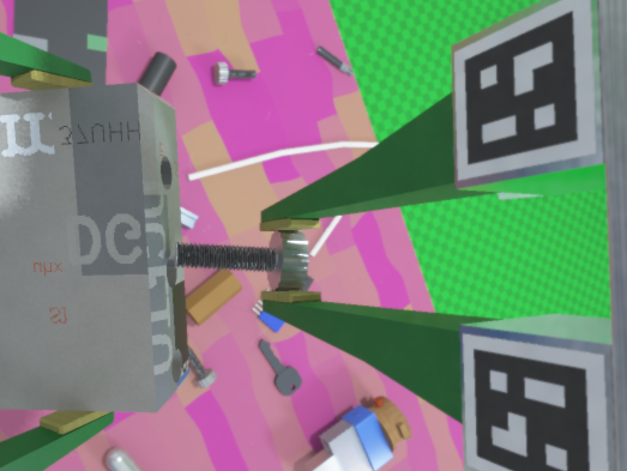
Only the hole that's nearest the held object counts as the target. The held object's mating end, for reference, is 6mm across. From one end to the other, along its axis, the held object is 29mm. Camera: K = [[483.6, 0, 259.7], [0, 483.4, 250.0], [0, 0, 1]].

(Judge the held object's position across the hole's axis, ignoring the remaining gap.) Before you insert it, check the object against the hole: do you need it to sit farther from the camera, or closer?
Farther
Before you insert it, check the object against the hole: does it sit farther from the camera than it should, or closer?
Closer
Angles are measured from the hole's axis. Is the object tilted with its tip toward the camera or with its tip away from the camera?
It's tilted 22.1° with its tip toward the camera.
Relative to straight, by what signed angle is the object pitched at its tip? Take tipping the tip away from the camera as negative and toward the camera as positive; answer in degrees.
+22.1°
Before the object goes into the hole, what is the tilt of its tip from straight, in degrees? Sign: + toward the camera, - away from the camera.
+22.1°
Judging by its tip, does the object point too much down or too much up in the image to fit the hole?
up
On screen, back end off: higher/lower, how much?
Lower, 4.2°
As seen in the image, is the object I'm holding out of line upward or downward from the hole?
upward
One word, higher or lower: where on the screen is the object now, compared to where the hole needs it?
higher
